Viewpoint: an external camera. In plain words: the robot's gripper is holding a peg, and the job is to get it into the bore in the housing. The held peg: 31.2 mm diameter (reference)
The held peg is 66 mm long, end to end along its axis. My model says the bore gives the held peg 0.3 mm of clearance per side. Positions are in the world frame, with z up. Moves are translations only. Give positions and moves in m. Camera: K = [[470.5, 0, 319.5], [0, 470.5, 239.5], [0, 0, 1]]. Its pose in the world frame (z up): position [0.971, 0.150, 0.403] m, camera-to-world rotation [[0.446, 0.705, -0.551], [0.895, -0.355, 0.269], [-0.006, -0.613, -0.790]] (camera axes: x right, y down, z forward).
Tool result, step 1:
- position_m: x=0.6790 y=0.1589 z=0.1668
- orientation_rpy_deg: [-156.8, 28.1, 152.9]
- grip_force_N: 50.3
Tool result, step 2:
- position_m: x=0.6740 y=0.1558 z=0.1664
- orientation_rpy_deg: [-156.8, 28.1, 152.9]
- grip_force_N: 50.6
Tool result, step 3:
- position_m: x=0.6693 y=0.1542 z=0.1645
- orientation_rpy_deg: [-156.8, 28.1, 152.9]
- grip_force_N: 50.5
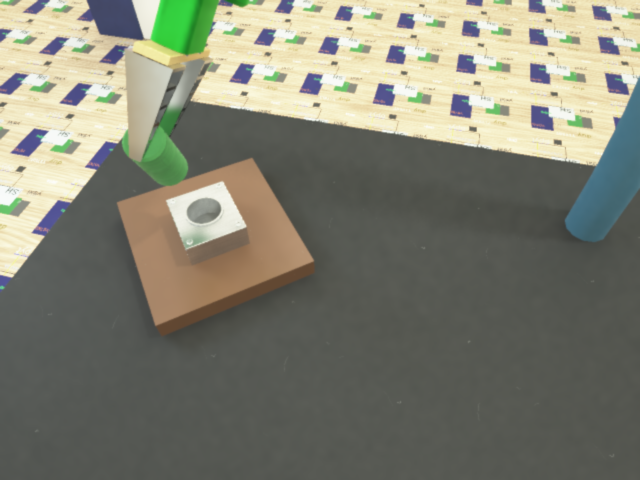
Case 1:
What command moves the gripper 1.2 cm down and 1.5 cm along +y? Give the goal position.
x=0.6693 y=0.1692 z=0.1525
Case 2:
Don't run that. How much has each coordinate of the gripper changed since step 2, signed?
x=-0.0047 y=-0.0016 z=-0.0019
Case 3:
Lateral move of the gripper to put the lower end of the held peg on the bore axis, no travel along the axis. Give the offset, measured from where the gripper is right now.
x=0.0172 y=0.0154 z=0.0000
